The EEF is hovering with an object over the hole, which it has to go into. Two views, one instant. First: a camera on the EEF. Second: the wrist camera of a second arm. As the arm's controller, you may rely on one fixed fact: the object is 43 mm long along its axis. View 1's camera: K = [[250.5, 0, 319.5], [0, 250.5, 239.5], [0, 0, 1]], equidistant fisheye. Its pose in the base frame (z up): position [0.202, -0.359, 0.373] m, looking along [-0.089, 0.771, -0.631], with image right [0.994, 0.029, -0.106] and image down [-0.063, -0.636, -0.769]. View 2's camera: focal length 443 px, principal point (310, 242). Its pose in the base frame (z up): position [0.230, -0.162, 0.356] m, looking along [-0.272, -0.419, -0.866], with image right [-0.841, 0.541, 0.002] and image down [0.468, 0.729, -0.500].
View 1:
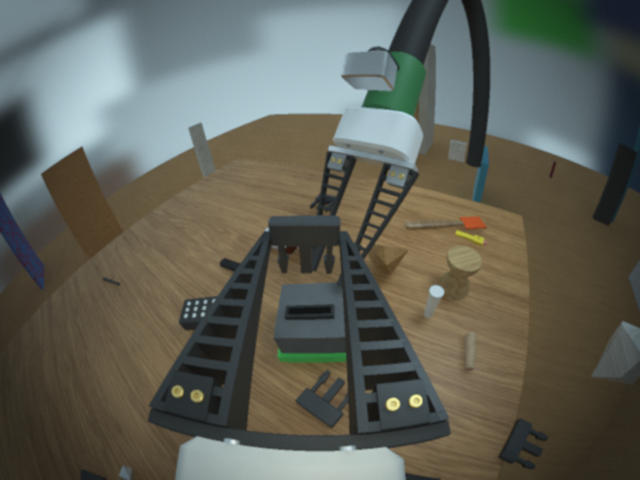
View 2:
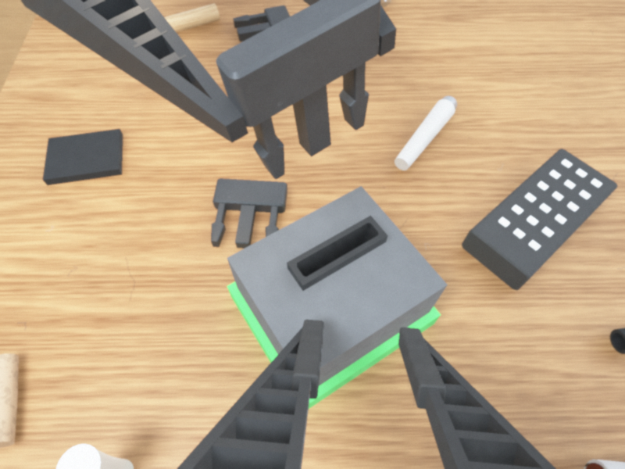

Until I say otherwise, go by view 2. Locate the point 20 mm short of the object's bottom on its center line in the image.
(309, 97)
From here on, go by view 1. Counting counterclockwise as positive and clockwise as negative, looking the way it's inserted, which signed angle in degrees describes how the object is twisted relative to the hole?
2°
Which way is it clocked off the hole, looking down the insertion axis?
Counterclockwise
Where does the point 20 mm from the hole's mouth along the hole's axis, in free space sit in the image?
(305, 297)
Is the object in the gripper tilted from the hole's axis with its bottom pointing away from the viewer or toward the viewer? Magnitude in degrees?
2° away
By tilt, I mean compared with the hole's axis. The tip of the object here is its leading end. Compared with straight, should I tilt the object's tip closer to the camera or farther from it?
Closer to the camera.
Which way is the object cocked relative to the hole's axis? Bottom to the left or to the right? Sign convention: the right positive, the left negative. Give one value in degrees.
-6
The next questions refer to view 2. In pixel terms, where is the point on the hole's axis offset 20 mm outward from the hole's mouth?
(341, 223)
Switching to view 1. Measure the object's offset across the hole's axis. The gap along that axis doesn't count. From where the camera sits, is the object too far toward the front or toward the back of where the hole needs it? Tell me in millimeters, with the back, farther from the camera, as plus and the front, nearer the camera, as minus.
-10 mm
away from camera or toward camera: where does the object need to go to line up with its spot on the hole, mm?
away from camera, 10 mm
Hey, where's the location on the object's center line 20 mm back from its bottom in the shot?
(305, 248)
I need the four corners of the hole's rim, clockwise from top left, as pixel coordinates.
(288, 307), (331, 306), (331, 313), (287, 314)
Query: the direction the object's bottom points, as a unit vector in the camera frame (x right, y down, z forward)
[0.00, 0.77, 0.64]
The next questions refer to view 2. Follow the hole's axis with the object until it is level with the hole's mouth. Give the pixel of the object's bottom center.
(313, 242)
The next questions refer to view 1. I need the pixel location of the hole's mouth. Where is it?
(309, 310)
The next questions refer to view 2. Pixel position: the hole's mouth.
(338, 248)
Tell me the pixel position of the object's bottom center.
(315, 145)
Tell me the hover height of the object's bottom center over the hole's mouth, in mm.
61
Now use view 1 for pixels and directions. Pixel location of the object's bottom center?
(306, 270)
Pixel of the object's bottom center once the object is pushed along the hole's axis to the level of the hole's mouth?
(316, 318)
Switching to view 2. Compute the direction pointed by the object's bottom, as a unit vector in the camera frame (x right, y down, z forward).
[0.09, 0.45, 0.89]
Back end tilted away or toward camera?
toward
